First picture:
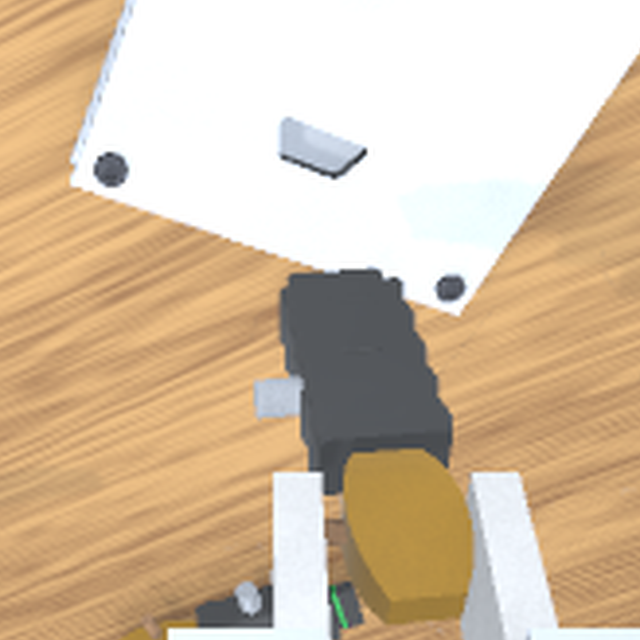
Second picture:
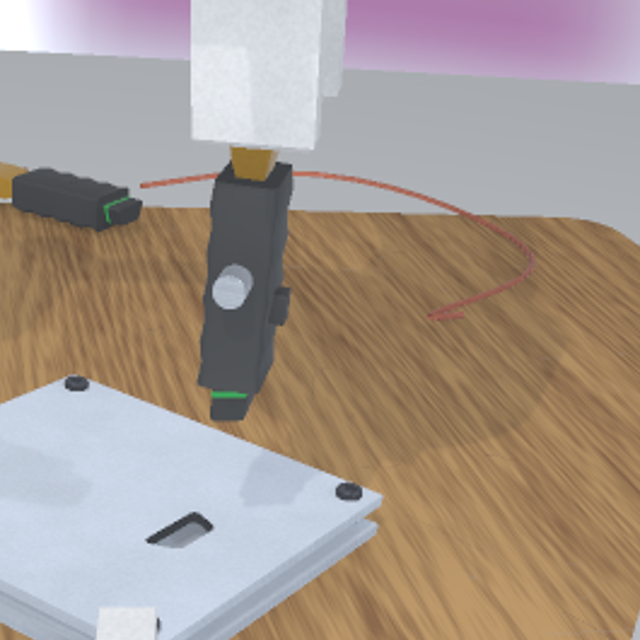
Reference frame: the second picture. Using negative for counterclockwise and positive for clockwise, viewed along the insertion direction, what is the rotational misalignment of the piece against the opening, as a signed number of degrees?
-25°

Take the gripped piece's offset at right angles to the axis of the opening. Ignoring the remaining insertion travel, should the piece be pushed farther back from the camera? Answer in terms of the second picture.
Yes.

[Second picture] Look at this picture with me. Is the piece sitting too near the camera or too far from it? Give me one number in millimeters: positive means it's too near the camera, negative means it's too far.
+2.9 mm

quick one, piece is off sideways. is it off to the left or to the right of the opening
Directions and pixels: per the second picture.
to the right
